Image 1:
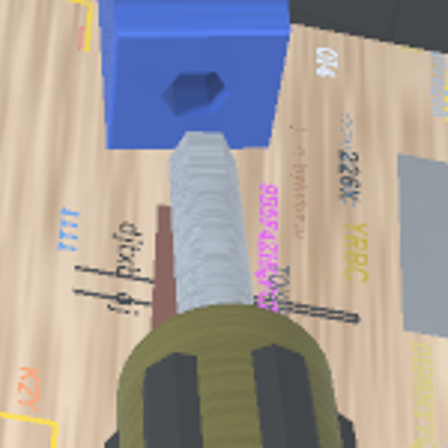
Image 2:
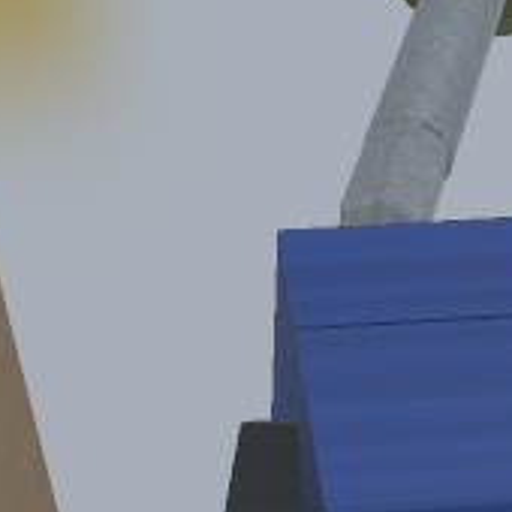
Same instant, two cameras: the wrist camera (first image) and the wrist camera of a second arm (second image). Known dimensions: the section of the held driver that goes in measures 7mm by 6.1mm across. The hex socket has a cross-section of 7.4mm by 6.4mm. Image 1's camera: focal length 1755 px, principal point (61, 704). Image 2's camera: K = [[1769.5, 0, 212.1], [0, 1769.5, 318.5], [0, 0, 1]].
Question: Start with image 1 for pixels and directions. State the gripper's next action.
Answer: Tilt the held driver's rear end 21° away from the camera, pivoting on its tip. Then slide it straight in.
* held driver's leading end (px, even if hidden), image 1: (201, 158)
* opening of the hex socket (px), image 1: (195, 95)
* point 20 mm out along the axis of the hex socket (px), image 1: (209, 245)
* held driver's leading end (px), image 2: (379, 233)
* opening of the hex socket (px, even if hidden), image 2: (396, 318)
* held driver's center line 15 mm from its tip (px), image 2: (419, 120)
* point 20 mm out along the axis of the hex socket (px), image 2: (355, 137)
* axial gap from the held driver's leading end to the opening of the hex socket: 8.7 mm
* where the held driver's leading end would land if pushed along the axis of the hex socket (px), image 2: (399, 317)
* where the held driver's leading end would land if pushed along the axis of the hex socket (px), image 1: (195, 94)
